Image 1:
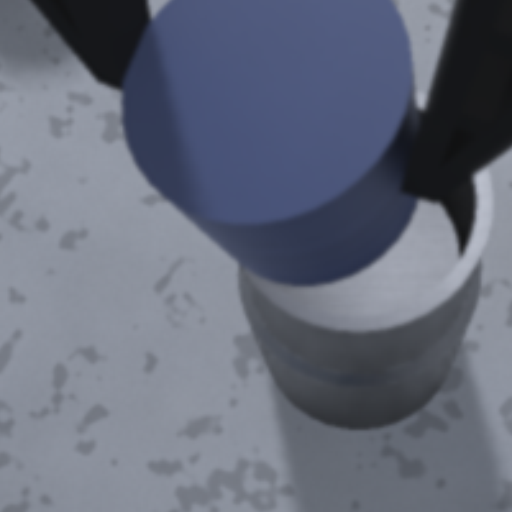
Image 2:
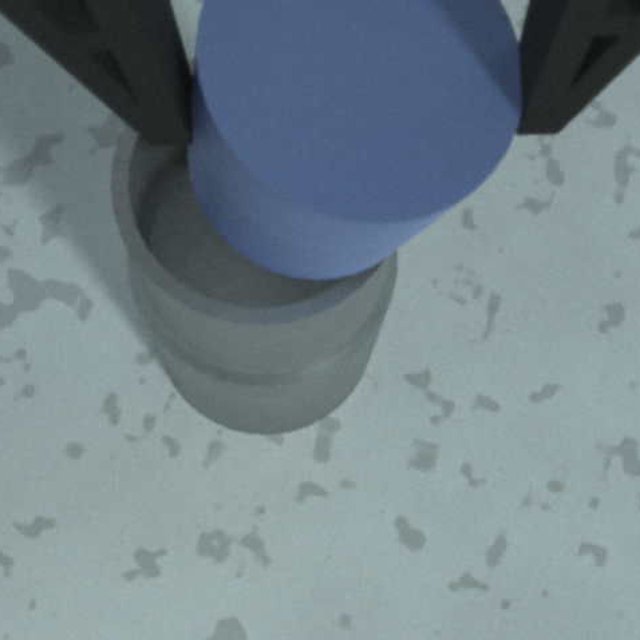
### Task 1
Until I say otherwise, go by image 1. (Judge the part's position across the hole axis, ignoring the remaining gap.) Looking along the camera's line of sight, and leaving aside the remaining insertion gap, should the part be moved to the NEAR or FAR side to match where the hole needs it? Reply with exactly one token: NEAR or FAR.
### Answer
NEAR
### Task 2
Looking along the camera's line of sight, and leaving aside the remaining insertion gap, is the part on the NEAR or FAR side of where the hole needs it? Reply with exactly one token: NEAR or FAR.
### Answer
FAR
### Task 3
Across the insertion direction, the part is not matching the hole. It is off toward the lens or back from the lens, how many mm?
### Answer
Back from the lens, 1.7 mm.
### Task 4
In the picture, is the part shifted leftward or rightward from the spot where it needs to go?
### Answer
It's shifted leftward.
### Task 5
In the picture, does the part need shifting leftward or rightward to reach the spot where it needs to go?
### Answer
It needs shifting rightward.
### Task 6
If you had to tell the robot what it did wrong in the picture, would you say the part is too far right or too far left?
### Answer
I'd say it's too far left.
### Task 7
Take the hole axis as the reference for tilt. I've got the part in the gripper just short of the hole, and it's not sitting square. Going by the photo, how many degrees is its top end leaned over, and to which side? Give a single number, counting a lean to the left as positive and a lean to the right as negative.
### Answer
9°
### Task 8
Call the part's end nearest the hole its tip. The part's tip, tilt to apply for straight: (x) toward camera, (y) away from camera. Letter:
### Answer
y
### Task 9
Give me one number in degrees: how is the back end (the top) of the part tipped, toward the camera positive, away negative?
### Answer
-4°
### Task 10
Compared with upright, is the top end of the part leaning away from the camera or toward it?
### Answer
away
